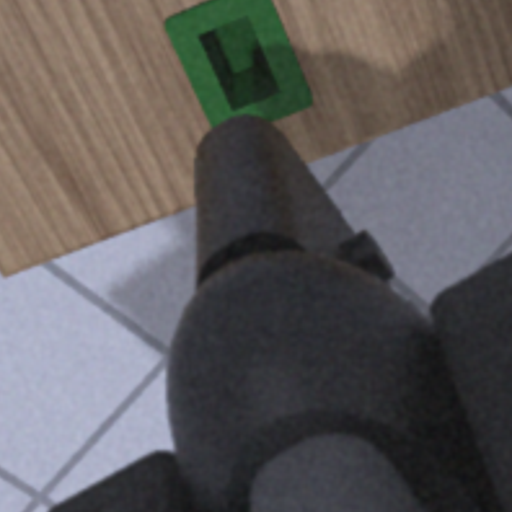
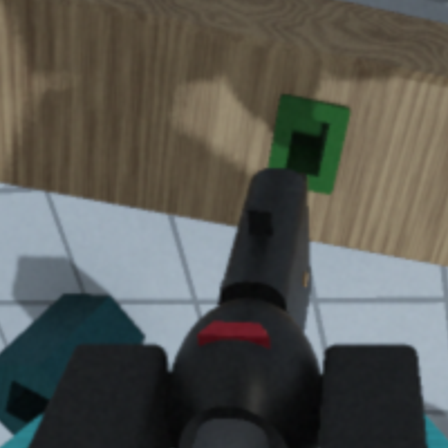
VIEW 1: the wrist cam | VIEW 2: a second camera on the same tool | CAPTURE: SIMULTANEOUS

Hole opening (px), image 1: [239, 64]
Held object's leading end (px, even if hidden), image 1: [283, 179]
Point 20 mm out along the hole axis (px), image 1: [247, 136]
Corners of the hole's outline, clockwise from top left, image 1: [197, 35], [247, 14], [281, 92], [232, 112]
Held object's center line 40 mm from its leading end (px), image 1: [333, 405]
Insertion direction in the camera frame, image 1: [0.06, -0.44, 0.90]
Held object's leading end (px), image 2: [290, 194]
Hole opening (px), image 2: [307, 147]
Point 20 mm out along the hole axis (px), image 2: [302, 201]
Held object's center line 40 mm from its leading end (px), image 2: [253, 378]
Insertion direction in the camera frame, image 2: [0.02, -0.62, 0.78]
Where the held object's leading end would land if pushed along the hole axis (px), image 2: [298, 126]
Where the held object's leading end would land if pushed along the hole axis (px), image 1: [268, 82]
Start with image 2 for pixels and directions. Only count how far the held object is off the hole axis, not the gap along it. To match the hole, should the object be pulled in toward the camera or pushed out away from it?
Pushed out
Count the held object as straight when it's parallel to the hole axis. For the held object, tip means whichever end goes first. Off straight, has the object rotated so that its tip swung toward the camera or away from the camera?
Toward the camera
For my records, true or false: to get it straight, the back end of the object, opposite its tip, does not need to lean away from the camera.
True
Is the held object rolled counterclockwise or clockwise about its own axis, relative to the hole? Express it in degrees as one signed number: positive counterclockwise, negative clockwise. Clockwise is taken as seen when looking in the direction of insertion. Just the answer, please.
12
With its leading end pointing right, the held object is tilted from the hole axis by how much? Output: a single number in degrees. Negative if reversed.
3
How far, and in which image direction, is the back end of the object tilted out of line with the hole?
3° to the left
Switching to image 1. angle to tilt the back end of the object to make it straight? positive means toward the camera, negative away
-6°
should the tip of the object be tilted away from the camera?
no
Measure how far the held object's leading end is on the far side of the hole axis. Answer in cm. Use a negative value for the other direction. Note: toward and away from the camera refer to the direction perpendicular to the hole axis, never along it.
0.27
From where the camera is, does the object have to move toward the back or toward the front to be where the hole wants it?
front
